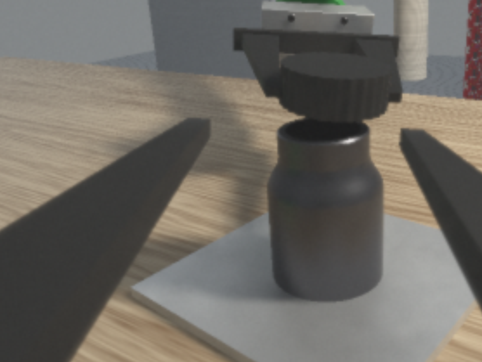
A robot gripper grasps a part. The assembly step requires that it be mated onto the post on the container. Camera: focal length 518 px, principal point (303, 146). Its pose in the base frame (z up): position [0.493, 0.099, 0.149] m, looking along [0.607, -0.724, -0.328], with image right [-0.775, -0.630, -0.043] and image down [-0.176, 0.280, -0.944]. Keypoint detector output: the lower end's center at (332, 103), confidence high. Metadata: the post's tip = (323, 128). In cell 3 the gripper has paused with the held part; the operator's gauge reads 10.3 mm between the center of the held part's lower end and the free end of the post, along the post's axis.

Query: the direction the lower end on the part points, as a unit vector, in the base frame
[0.11, 0.02, -0.99]
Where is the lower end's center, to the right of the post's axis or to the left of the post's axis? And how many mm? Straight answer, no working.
Right, 4.8 mm
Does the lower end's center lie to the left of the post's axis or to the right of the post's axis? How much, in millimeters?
Right, 4.8 mm
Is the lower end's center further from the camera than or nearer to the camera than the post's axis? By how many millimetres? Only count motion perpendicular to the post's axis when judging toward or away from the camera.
Can't tell exactly from this view: probably between 5.0 mm nearer and 6.0 mm further. A closer look or another angle would help.
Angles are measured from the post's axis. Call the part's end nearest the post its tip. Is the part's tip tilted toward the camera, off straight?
No.
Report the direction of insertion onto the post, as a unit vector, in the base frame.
[0.00, 0.00, -1.00]
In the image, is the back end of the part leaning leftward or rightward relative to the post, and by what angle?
Rightward, 6°
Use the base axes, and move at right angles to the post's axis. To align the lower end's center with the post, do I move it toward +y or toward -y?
+y
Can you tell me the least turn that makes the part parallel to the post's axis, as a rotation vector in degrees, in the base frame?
[-1, 6, 0]
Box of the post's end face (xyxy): [278, 116, 368, 142]
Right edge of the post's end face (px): (368, 127)
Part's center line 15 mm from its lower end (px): (335, 71)
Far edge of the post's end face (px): (323, 116)
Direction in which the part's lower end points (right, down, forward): [-0.06, 0.92, 0.38]
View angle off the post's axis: 73°
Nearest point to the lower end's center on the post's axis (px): (322, 106)
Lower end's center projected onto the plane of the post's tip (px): (333, 125)
